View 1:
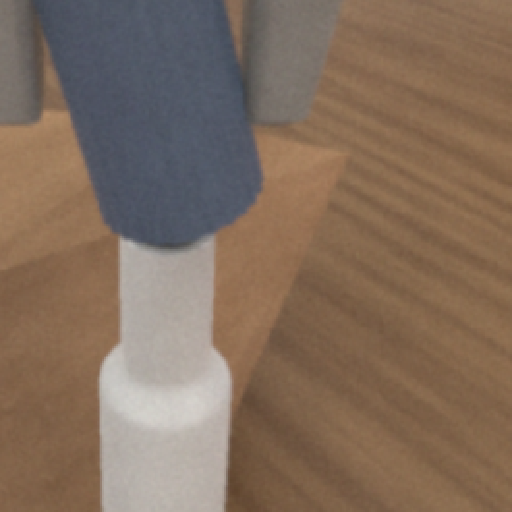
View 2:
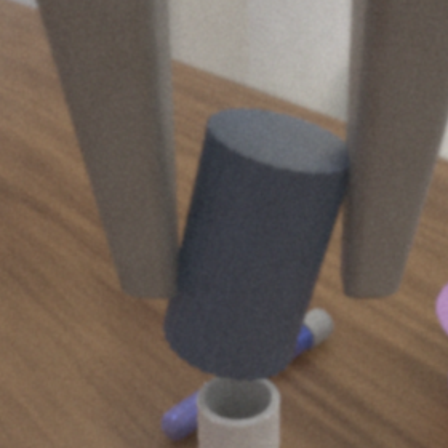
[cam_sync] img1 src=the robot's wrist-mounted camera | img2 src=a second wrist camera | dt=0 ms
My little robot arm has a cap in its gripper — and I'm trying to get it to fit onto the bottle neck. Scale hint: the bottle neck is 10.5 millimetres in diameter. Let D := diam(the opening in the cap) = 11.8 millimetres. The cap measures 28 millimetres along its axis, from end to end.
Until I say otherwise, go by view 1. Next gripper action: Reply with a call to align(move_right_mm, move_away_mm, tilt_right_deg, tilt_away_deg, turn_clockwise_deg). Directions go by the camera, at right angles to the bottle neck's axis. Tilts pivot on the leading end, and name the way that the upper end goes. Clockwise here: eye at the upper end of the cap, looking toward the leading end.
align(-1.4, 3.5, 14, 0, 0)
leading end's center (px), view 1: (181, 191)
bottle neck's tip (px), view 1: (167, 224)
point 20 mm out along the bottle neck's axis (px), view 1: (170, 60)
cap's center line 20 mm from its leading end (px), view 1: (134, 16)
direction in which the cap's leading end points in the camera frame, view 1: [0.23, 0.88, 0.42]
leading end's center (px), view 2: (228, 336)
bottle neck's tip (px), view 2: (238, 397)
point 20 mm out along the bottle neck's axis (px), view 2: (235, 261)
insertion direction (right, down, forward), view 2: [0.00, 0.88, 0.47]
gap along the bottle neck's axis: 0.0068 m
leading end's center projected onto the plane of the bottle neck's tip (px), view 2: (229, 379)
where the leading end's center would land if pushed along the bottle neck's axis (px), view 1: (179, 245)
